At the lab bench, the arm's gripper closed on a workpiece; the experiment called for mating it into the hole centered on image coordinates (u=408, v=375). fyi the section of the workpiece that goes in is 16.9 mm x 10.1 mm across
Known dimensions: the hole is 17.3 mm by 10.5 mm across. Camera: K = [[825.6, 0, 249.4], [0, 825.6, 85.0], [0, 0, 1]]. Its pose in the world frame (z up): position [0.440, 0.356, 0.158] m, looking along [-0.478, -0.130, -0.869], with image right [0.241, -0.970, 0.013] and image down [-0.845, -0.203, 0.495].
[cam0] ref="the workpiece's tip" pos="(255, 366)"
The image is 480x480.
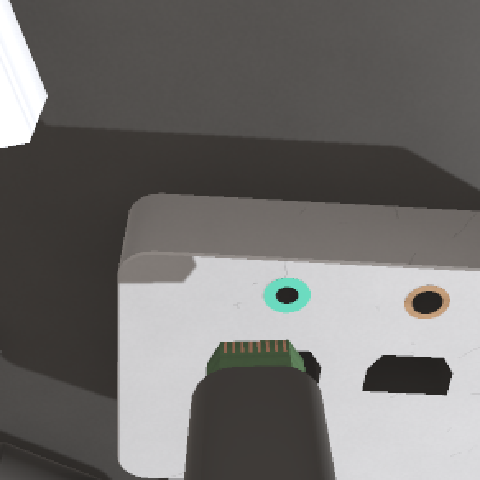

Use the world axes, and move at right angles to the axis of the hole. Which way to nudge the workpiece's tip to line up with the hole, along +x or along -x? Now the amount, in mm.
-x, 9 mm
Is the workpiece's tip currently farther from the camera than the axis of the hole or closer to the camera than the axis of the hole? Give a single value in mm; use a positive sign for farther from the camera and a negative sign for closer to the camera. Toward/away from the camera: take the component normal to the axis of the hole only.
-21
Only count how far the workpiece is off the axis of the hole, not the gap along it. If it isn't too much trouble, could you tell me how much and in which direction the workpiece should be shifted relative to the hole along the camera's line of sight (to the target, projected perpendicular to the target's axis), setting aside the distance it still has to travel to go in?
21 mm away from the camera
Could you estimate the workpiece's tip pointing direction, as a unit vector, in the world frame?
[-0.28, -0.07, -0.96]
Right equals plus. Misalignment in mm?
-28 mm
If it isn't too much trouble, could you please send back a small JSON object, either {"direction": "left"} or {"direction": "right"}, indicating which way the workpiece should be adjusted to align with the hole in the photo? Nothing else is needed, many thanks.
{"direction": "right"}
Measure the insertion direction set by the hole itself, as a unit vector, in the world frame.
[0.00, 0.00, -1.00]
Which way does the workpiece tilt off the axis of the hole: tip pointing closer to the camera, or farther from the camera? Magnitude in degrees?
Farther, 16.4°
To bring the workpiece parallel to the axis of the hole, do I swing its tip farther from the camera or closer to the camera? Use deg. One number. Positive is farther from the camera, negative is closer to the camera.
-16.4
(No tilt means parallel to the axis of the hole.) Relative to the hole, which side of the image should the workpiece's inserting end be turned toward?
Right
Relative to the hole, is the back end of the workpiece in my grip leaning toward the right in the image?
Yes
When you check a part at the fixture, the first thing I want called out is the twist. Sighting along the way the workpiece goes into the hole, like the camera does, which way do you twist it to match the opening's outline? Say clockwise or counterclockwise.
clockwise
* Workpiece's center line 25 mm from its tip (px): (259, 461)
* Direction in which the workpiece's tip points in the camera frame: [-0.01, -0.23, 0.97]
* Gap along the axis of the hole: 12 mm
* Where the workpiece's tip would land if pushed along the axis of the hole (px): (254, 315)
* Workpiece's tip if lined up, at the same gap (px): (420, 426)
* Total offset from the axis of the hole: 35 mm
